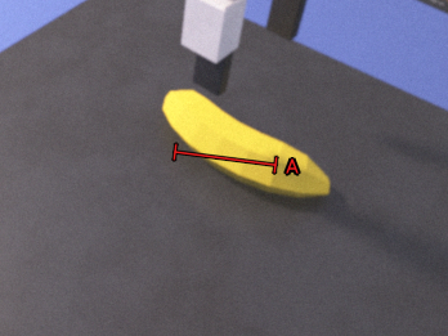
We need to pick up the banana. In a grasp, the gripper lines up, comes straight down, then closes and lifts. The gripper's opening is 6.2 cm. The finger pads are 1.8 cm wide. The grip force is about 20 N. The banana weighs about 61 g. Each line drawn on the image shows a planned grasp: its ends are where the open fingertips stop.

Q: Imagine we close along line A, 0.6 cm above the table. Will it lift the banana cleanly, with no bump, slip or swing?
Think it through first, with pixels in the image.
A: Open fingertips: (175, 151) and (275, 165)
Way in: a finger hits the banana at (285, 144).
Answer: No
